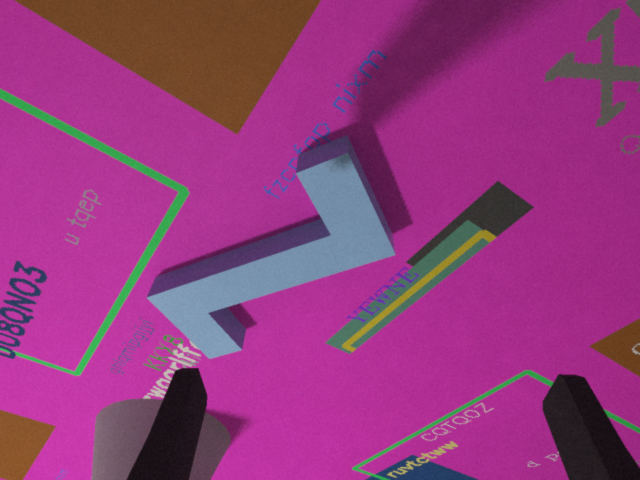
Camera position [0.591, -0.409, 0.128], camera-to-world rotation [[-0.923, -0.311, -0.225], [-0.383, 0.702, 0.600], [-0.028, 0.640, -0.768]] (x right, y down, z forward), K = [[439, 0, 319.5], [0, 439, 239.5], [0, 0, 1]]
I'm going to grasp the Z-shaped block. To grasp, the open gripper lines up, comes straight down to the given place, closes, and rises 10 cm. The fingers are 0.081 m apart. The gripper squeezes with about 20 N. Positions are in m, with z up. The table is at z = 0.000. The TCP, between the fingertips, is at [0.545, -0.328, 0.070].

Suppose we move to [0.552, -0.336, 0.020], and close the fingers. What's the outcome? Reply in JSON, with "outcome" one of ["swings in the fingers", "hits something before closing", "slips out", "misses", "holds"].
{"outcome": "misses"}
